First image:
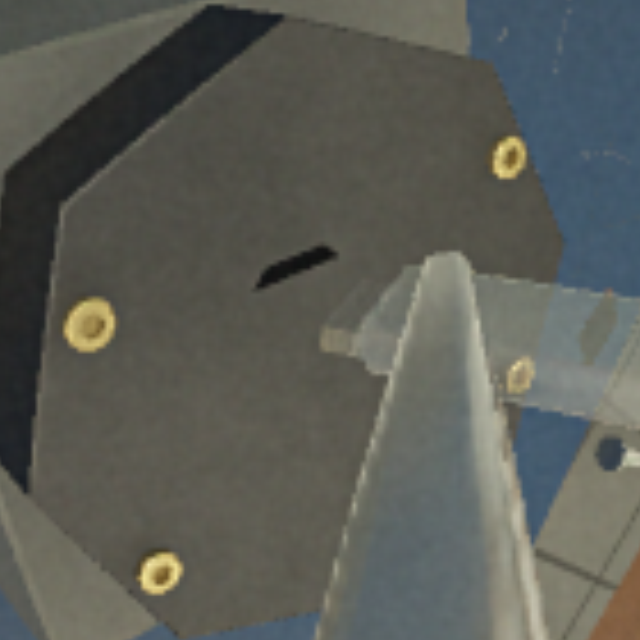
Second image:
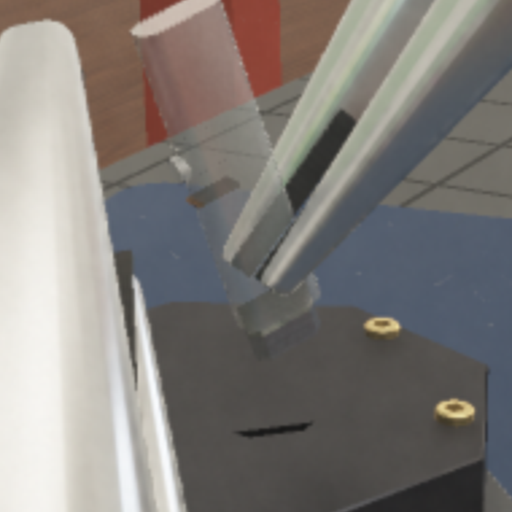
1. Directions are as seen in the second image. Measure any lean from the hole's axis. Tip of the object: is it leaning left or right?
Right.

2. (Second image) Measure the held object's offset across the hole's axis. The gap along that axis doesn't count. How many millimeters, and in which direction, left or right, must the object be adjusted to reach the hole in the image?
2.8 mm, left

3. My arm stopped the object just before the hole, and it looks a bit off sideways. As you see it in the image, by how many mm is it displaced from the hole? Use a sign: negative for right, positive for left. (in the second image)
-2.8 mm

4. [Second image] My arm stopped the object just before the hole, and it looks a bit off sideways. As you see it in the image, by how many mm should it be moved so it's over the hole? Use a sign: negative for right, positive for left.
+2.8 mm

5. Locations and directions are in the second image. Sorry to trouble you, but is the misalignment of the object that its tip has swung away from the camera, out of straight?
Yes

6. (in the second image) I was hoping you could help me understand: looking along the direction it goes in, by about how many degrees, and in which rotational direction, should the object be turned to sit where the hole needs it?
14° clockwise
